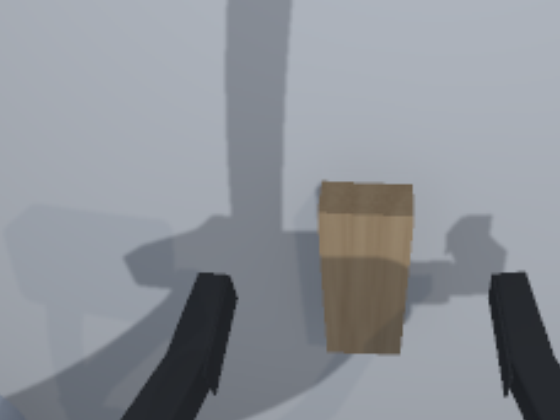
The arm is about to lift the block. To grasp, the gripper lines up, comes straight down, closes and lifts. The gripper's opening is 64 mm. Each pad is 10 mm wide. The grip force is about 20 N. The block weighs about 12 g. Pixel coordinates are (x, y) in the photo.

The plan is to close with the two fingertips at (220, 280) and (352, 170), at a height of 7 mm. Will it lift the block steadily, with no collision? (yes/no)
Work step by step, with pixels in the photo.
Way in: clear.
The fingers overlap it by 5 mm from their tips.
They only catch its edge, so the first finger pushes it aside.
Answer: no
